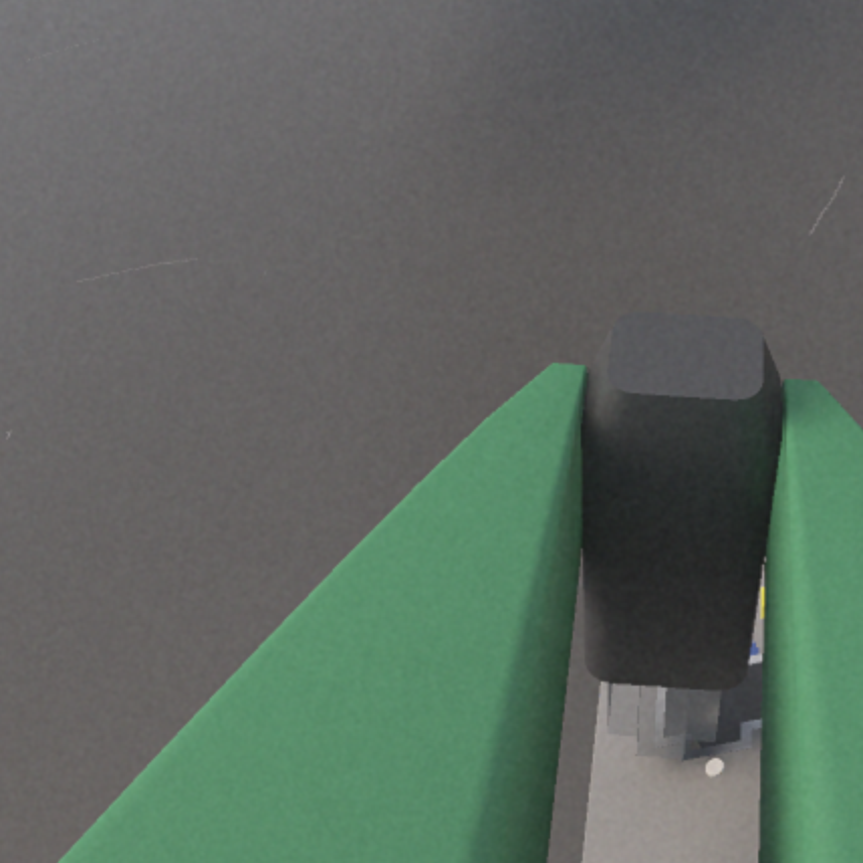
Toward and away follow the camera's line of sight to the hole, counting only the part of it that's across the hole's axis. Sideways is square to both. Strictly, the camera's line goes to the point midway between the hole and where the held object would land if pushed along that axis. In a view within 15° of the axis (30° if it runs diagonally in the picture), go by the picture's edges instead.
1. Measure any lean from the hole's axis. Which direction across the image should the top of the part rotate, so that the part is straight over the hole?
Left
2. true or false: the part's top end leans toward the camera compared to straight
true
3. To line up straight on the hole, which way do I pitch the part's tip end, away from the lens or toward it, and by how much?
Toward the lens, 17°
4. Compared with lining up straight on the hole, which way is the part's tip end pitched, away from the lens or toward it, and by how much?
Away from the lens, 17°
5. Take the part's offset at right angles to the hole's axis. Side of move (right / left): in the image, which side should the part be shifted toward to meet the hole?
Right
